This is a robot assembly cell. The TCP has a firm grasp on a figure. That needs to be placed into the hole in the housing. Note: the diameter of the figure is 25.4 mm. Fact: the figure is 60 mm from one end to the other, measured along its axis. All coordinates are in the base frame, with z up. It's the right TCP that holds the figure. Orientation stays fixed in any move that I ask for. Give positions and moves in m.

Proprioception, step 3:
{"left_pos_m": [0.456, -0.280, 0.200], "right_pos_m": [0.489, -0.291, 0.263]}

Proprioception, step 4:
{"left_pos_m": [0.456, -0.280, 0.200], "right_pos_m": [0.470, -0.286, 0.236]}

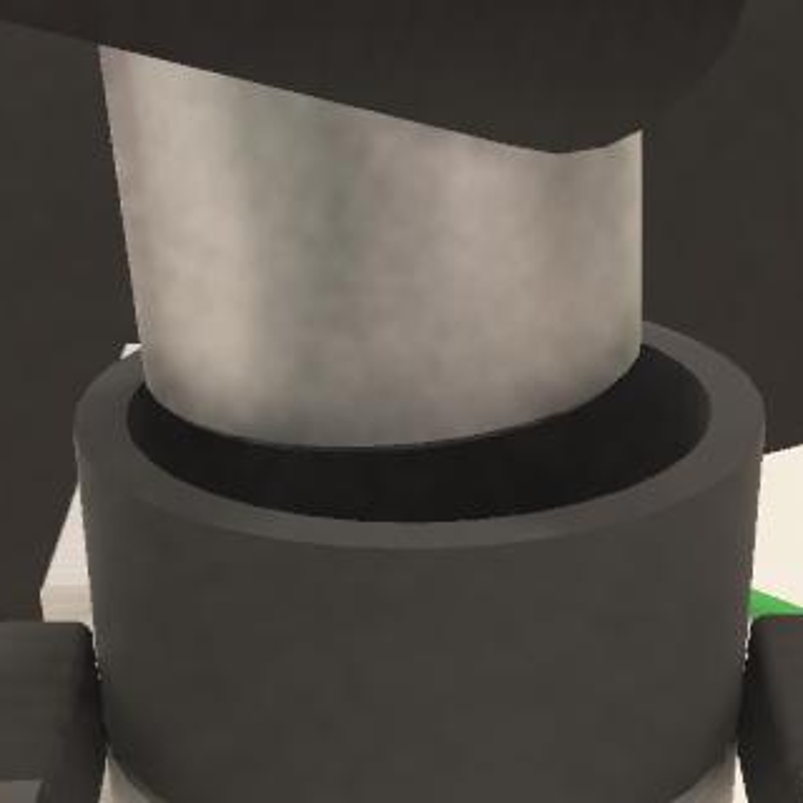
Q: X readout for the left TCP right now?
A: 0.456 m
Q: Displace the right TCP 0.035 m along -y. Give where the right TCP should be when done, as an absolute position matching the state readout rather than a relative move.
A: [0.470, -0.321, 0.236]
